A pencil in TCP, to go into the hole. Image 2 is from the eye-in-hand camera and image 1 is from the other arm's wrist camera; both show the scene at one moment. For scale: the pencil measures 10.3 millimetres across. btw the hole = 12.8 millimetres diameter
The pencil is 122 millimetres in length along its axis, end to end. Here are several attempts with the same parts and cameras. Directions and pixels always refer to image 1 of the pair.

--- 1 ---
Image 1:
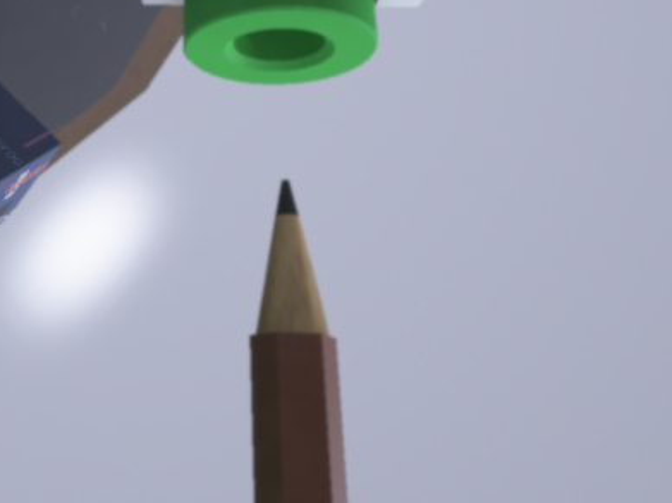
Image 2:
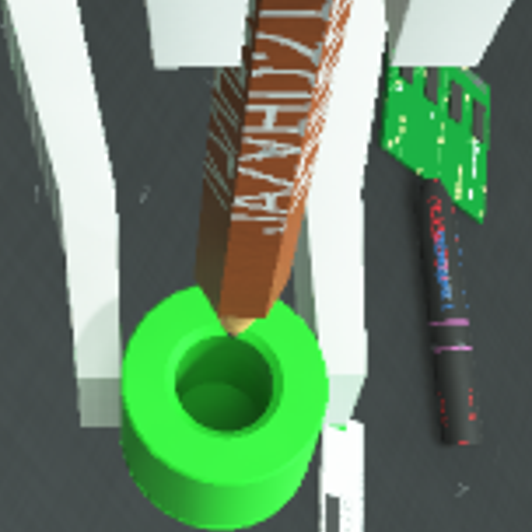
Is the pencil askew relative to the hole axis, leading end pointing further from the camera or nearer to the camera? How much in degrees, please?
0.0°
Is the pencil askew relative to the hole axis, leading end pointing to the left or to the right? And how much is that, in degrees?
0.0°
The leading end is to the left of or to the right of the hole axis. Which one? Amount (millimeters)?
0.0 mm
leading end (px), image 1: (285, 180)
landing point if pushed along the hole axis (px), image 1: (279, 51)

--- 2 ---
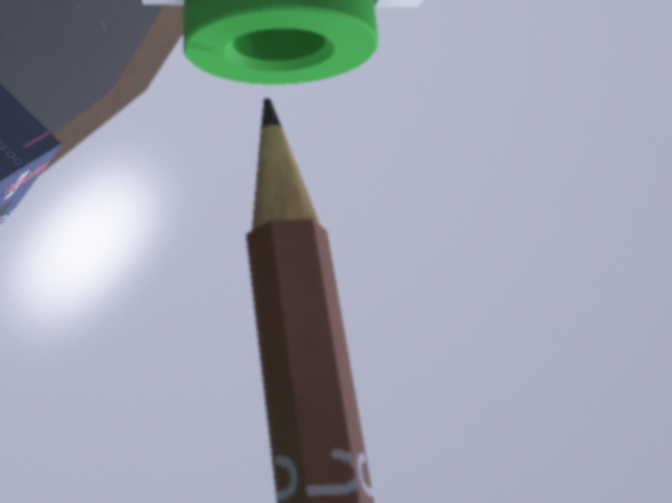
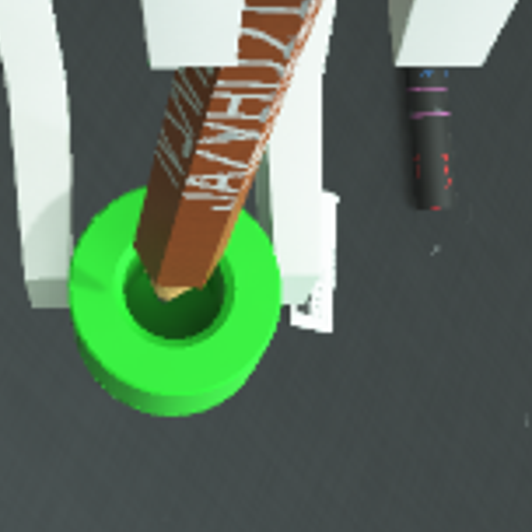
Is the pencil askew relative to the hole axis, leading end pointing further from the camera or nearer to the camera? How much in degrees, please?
7.4° further
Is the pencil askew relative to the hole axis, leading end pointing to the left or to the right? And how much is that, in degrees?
5.3° left
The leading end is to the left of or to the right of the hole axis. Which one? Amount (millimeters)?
1.9 mm left
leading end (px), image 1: (267, 99)
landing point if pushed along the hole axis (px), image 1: (265, 57)

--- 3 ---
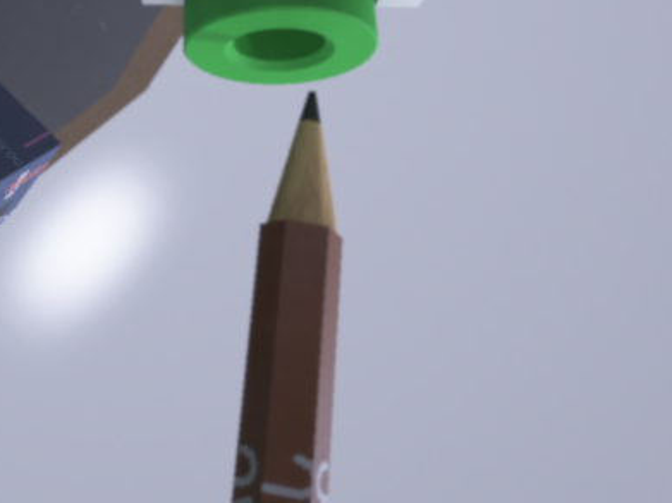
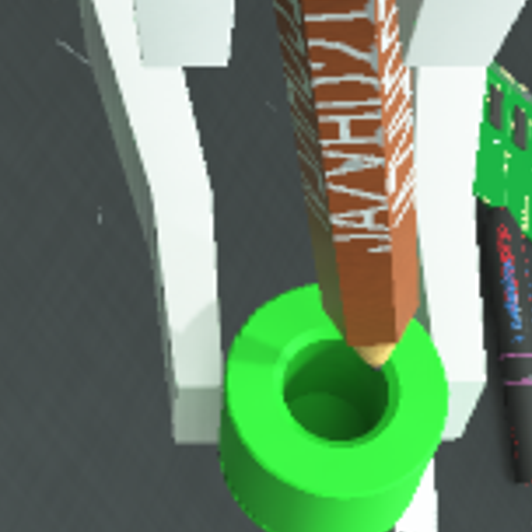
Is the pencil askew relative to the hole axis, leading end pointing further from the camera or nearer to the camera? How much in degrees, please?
2.1° further
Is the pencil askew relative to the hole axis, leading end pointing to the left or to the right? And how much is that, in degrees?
7.6° right
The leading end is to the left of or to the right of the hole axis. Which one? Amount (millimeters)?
4.1 mm right
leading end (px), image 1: (312, 92)
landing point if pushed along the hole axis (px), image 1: (309, 50)

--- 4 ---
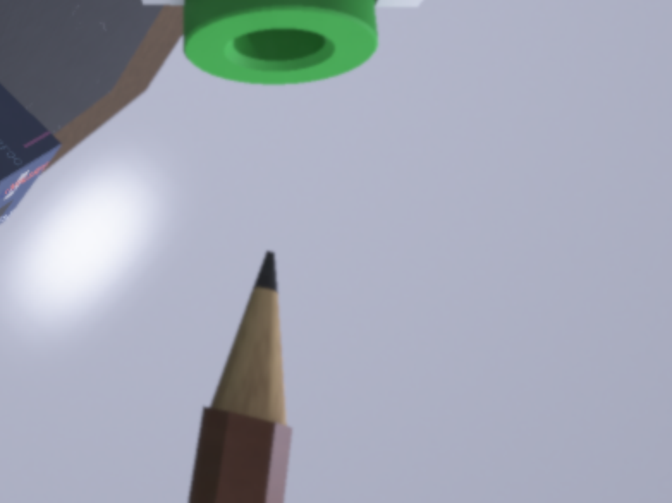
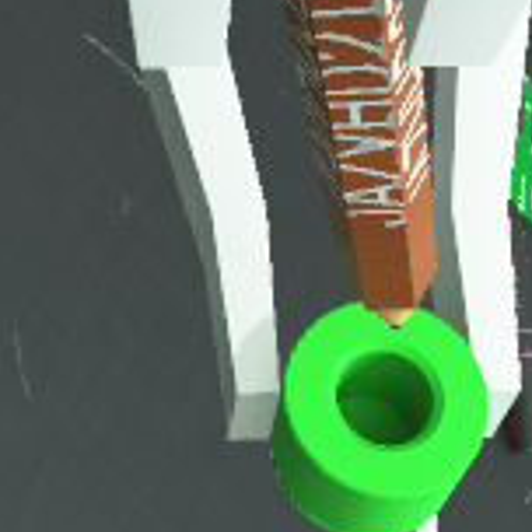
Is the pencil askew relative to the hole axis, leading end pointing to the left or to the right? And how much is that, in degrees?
10.2° right
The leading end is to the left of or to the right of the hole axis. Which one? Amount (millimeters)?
2.2 mm left
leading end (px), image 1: (270, 252)
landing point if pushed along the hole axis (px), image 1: (262, 50)

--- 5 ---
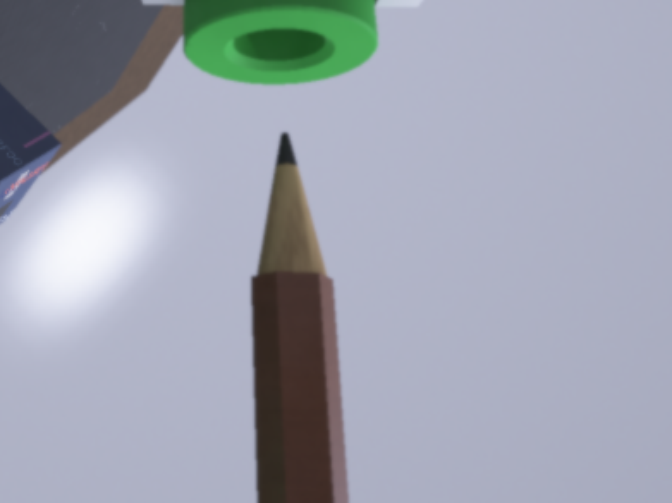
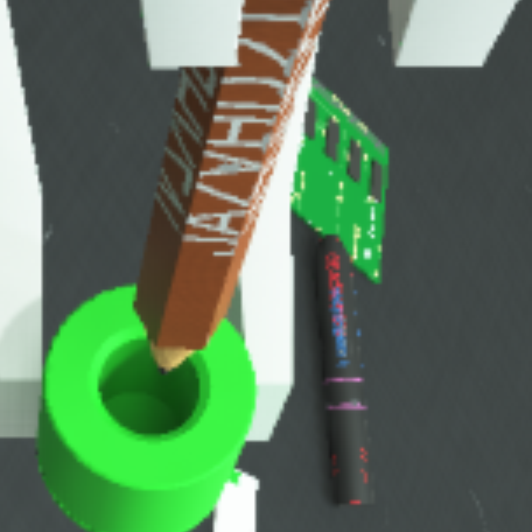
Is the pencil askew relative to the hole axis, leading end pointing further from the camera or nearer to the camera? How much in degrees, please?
0.0°
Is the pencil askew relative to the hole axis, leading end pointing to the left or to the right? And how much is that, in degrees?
0.0°
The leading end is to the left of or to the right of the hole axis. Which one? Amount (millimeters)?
0.2 mm right
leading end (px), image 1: (284, 133)
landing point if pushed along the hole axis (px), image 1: (281, 58)
